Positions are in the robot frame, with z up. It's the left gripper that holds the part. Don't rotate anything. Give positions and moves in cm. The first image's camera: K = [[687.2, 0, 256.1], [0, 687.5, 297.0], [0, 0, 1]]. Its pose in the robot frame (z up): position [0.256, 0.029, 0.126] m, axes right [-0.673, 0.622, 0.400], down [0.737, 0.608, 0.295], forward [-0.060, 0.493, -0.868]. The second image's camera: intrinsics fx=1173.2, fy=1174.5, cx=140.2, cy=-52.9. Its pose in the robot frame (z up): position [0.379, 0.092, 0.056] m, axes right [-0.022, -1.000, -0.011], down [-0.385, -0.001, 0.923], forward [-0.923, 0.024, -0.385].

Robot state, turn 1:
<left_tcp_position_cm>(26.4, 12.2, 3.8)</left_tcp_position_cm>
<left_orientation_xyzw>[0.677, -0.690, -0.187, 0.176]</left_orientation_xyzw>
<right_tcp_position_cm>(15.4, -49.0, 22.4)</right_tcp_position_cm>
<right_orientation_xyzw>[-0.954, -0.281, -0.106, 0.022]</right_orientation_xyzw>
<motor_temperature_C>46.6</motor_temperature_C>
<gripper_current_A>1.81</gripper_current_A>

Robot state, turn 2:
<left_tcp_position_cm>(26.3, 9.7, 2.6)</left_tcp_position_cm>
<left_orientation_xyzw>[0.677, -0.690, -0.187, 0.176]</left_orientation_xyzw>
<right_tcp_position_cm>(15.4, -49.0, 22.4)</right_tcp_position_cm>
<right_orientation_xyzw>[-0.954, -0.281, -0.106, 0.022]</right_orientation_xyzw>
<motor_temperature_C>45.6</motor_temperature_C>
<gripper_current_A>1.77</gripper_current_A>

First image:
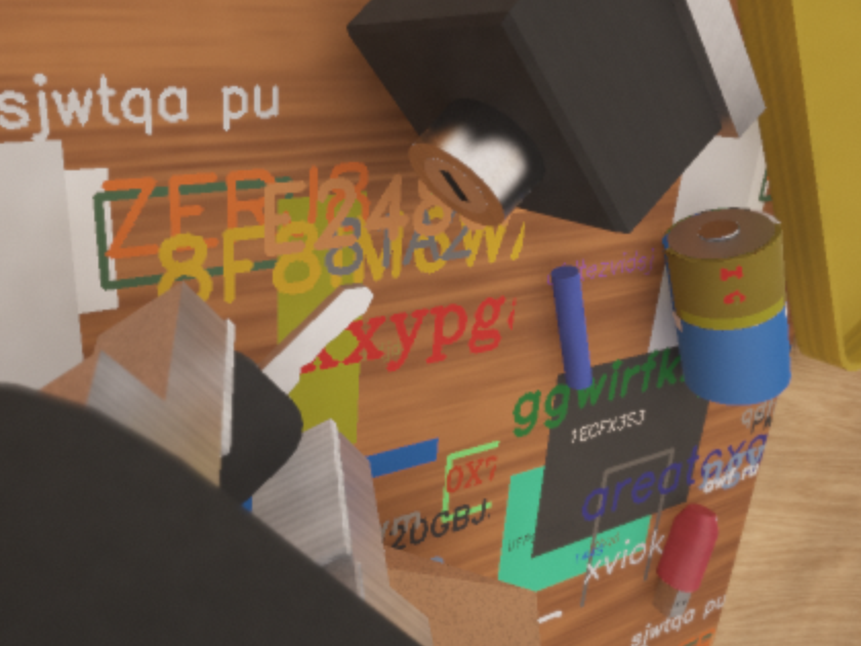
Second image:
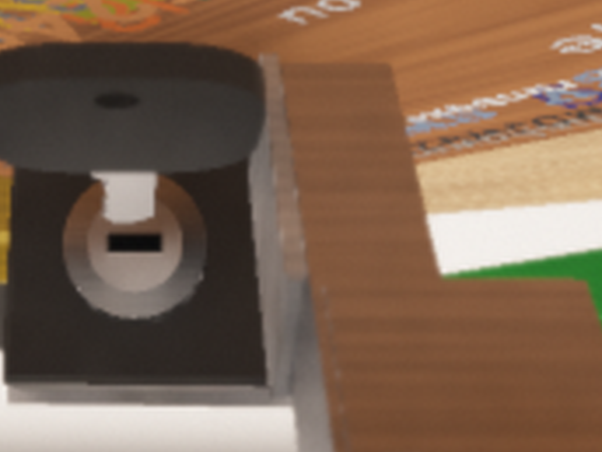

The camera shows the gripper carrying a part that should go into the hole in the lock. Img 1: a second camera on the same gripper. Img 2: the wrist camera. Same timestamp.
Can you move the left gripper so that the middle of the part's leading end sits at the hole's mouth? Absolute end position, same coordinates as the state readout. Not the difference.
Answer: (24.0, 9.6, 2.6)
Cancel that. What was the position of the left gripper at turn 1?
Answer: (26.4, 12.2, 3.8)
